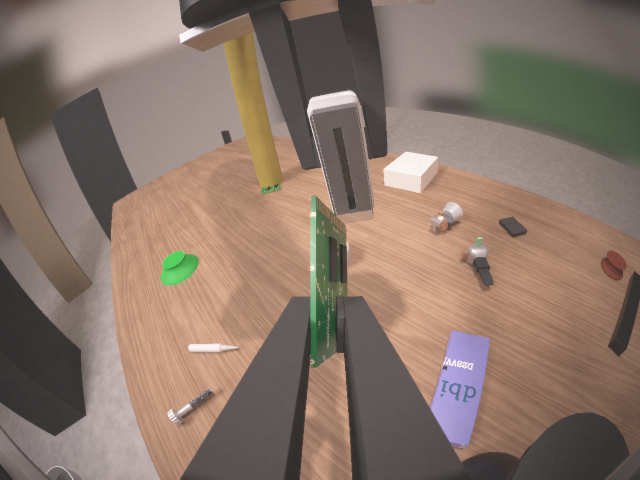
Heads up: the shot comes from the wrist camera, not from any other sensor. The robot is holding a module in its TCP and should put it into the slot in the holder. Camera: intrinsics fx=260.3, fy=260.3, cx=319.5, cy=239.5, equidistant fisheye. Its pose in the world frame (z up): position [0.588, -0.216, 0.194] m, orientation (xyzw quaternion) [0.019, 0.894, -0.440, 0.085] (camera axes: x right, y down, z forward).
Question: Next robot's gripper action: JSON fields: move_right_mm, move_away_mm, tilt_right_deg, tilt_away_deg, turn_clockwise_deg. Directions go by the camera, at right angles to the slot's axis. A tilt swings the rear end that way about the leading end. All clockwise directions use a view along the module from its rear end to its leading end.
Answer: {"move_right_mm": 6.5, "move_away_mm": -5.7, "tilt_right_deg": 2, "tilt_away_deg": -34, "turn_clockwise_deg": 6}

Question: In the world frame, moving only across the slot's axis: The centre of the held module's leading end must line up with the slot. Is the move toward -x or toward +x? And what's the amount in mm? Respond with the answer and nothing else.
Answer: -x, 7 mm

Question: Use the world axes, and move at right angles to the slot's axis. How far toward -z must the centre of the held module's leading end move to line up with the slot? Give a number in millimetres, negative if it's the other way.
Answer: -5

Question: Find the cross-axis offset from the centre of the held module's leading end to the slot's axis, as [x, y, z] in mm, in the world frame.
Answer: [-6.9, 0.6, 5.2]

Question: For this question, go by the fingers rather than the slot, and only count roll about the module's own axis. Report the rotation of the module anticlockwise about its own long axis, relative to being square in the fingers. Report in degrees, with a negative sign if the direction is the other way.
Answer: 18

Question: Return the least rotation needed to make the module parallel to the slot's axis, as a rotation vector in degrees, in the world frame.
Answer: [33, 1, 4]

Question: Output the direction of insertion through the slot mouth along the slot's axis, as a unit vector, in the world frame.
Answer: [0.00, -0.99, 0.12]

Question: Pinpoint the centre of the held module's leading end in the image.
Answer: (331, 213)

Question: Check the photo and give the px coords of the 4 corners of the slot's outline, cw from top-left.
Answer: (332, 129), (341, 127), (356, 209), (349, 210)

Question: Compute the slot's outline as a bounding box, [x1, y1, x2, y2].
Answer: [332, 127, 356, 210]

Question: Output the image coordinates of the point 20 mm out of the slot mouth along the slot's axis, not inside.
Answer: (349, 202)

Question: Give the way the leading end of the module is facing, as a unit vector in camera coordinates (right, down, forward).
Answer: [0.00, -0.98, 0.20]

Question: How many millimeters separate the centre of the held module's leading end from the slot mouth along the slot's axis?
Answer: 18 mm

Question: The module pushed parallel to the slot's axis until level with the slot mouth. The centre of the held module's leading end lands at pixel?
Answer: (331, 185)

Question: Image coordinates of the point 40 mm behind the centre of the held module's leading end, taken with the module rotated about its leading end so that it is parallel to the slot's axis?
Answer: (333, 312)
